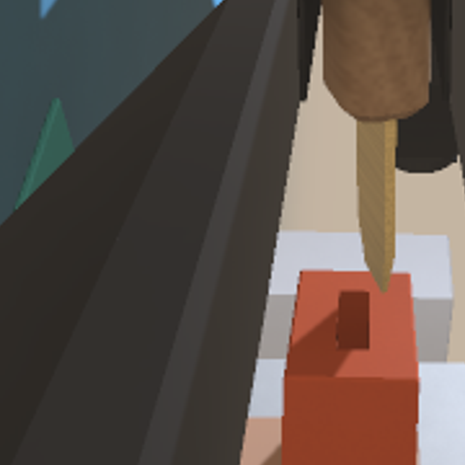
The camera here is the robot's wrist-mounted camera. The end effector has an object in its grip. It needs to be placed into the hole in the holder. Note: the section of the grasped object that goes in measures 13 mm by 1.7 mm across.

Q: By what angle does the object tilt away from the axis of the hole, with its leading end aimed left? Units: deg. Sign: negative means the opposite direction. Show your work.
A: Leading end at (375, 276)
30 mm back along its center line: (375, 101)
If it were straight, that would be at (382, 91)
The difference has a component of 7.2 px left
At about 6.65 px/mm, that's 7.2 / 6.65 = 1.1 mm
Its tail end leans asin(1.1 / 30) = 2° that way, so its leading end points right
=> -2
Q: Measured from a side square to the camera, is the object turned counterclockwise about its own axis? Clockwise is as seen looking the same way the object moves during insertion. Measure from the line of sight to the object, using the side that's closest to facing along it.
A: yes
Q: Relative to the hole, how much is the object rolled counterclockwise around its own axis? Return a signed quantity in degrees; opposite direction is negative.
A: 19
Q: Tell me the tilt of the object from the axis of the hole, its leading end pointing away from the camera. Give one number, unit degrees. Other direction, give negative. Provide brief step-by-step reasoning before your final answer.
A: Leading end at (375, 276)
30 mm back along its center line: (375, 101)
If it were straight, that would be at (382, 91)
The difference has a component of 8.7 px closer to the camera
At about 2.06 px/mm, that's 8.7 / 2.06 = 4.2 mm
Its tail end leans asin(4.2 / 30) = 8° that way, so its leading end points farther from the camera
=> 8
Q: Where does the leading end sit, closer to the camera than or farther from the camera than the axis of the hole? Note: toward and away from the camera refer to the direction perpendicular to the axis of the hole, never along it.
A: farther
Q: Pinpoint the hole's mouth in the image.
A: (353, 318)
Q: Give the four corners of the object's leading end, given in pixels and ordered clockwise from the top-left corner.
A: (364, 262), (369, 261), (387, 292), (382, 293)
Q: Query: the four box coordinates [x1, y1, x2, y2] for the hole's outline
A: [335, 290, 369, 350]
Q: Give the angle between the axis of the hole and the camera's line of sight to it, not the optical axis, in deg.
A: 60 degrees
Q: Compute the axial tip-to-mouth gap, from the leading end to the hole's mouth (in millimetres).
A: 2.7 mm
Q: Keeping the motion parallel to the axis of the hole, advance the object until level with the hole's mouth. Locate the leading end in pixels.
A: (375, 293)
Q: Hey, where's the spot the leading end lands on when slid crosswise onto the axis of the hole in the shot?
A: (354, 301)
